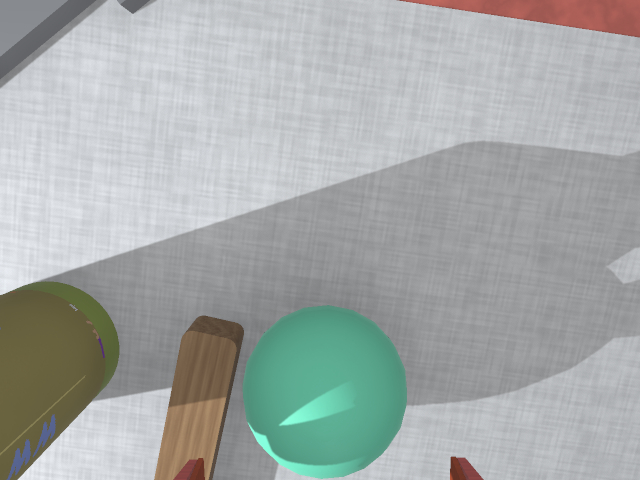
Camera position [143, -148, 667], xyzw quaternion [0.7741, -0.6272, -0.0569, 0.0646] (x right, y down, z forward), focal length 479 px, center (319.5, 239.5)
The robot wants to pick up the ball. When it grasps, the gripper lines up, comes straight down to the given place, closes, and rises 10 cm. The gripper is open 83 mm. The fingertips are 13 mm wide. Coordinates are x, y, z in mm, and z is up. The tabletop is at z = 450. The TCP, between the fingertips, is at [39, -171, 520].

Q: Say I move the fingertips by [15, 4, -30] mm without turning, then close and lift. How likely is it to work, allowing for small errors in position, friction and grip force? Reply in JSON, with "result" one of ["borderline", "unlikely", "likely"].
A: {"result": "likely"}

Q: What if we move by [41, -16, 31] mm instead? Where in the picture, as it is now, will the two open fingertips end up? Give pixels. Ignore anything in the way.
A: [261, 426] and [580, 423]

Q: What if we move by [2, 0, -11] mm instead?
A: [213, 448] and [443, 447]

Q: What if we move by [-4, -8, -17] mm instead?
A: [235, 460] and [456, 458]

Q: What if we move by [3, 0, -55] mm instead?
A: [235, 388] and [419, 386]
